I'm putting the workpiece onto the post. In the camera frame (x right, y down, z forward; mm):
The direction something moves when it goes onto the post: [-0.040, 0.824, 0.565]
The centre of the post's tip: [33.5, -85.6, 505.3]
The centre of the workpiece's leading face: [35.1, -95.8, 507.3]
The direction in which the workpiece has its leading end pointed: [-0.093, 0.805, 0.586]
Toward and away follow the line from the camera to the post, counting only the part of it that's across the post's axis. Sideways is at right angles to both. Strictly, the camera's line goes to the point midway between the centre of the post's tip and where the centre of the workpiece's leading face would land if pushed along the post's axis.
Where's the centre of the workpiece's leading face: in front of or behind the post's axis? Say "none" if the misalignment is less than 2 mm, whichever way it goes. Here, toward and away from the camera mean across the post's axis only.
Behind
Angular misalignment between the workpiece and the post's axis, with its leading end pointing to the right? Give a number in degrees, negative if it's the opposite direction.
-3.2
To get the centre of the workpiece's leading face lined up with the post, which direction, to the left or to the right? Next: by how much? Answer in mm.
0.7 mm left
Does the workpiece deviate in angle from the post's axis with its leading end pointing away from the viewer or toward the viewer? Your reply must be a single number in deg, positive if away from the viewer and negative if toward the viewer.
1.3
